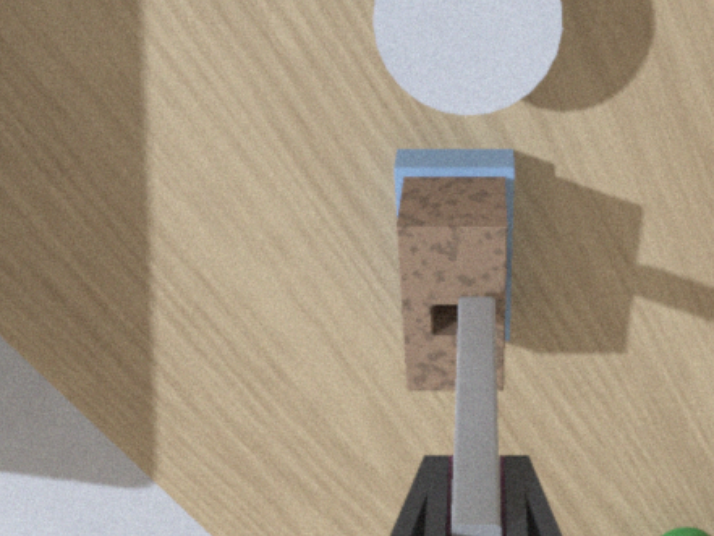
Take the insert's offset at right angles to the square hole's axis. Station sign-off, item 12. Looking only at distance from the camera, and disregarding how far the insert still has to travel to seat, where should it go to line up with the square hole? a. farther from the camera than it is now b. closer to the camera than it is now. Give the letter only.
a
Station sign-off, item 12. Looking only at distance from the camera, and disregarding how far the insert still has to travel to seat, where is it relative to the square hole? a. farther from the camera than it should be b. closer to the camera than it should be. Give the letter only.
b
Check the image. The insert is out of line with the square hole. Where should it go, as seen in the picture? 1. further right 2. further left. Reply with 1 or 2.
2
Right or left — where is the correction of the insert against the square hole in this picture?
Left
